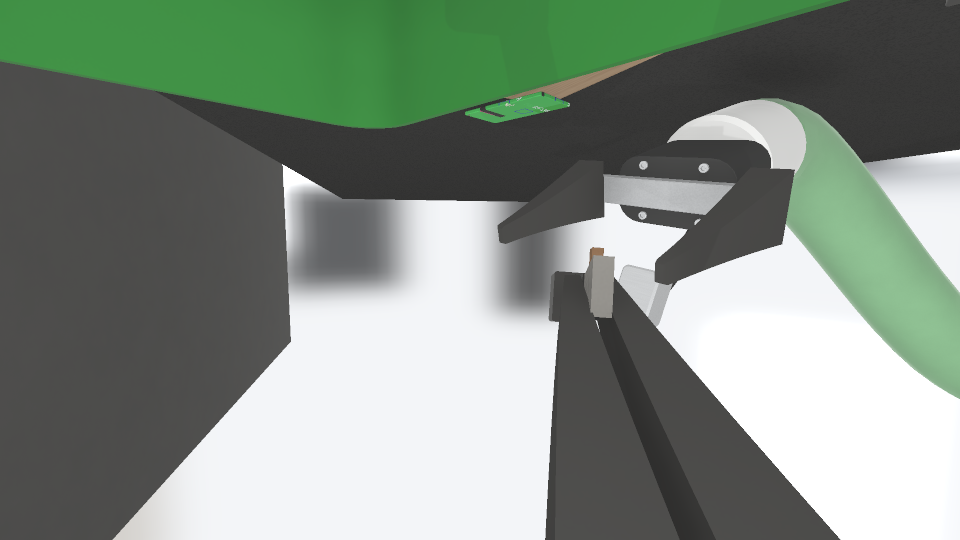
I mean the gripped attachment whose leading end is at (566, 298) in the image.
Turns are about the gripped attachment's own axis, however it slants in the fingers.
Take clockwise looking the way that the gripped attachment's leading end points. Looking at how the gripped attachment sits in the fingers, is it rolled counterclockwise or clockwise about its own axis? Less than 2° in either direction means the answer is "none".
clockwise

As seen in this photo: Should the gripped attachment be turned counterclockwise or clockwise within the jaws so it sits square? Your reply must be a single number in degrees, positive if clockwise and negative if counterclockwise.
-4

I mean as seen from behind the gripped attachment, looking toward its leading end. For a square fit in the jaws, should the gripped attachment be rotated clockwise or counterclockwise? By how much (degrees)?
4° counterclockwise
